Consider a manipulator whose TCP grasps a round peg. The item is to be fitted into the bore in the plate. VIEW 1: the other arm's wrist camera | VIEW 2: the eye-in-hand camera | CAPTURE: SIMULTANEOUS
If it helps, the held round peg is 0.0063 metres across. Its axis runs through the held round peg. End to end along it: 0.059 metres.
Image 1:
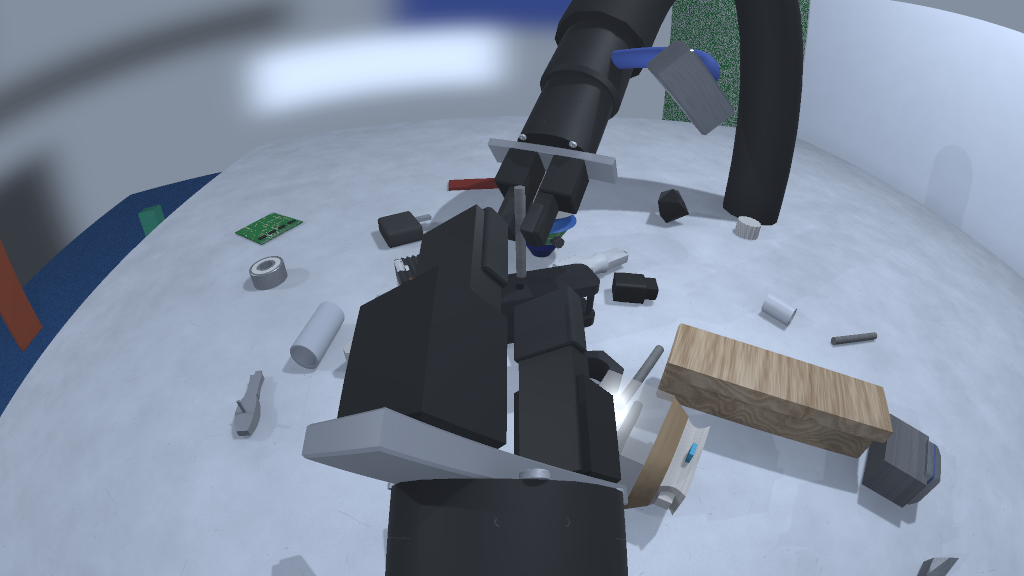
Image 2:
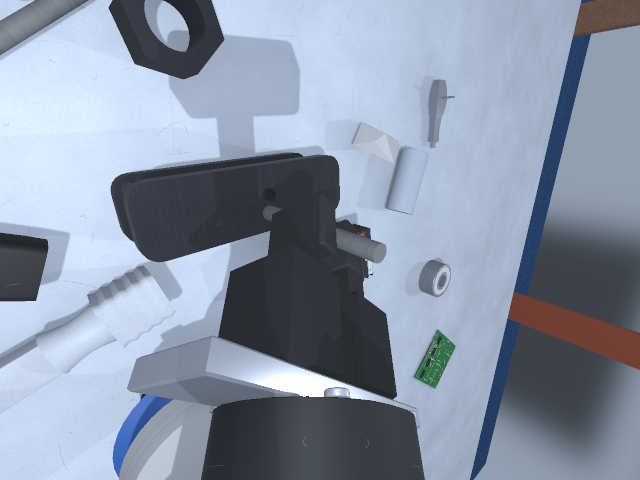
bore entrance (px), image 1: (519,286)
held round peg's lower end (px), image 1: (521,275)
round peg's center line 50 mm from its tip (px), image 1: (519,201)
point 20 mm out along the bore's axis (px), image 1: (520,259)
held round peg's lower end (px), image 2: (269,212)
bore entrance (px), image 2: (269,194)
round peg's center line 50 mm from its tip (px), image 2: (357,245)
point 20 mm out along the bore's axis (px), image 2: (296,202)
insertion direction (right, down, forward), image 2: [-0.64, -0.24, 0.73]
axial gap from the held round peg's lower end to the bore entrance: 4.0 mm
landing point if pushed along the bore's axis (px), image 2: (264,211)
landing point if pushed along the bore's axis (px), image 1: (521,280)

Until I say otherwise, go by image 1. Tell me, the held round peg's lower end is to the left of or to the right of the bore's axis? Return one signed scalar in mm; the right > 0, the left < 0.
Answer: 1.0

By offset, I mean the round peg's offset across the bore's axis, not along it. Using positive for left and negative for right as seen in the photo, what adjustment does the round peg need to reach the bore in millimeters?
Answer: +1.0 mm

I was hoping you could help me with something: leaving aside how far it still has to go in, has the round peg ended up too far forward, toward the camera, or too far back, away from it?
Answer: back

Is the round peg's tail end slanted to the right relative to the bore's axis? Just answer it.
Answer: no

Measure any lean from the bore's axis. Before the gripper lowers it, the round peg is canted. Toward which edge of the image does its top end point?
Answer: Left

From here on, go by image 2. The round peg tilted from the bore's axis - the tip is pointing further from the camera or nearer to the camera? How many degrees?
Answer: nearer, 2 degrees
